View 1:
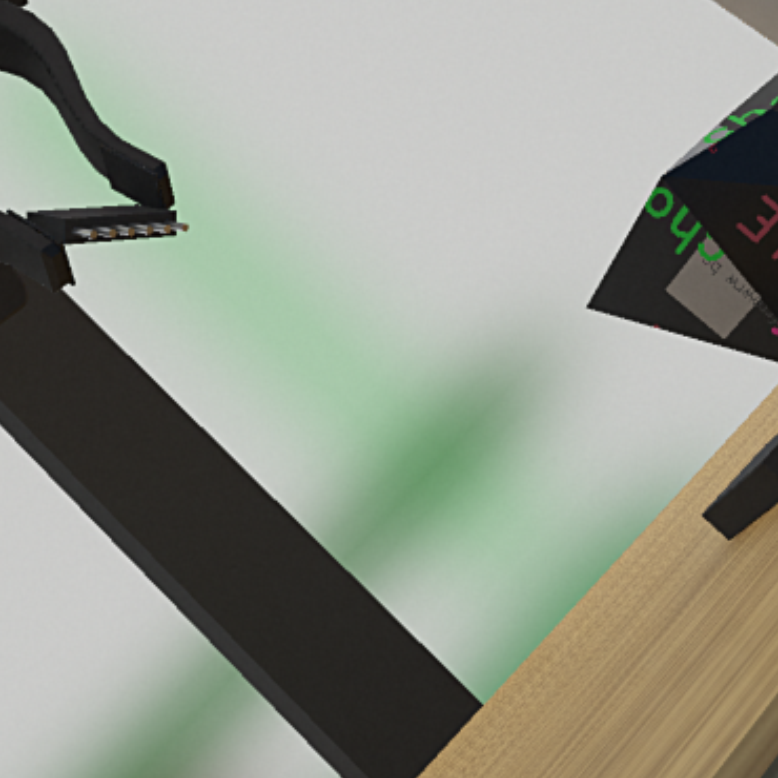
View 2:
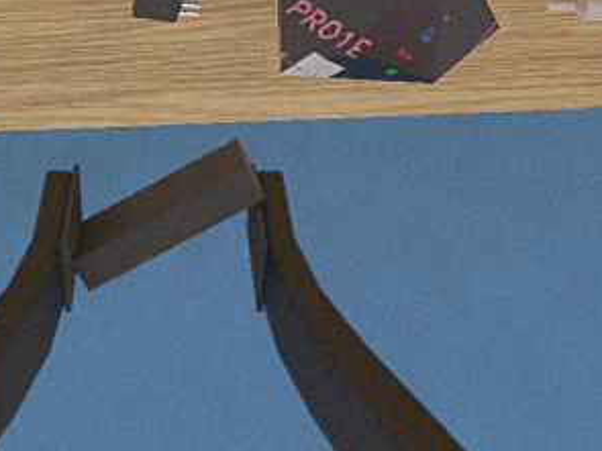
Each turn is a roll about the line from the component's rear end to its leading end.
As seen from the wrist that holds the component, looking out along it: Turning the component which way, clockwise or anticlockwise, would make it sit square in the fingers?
clockwise
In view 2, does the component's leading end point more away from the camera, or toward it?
away
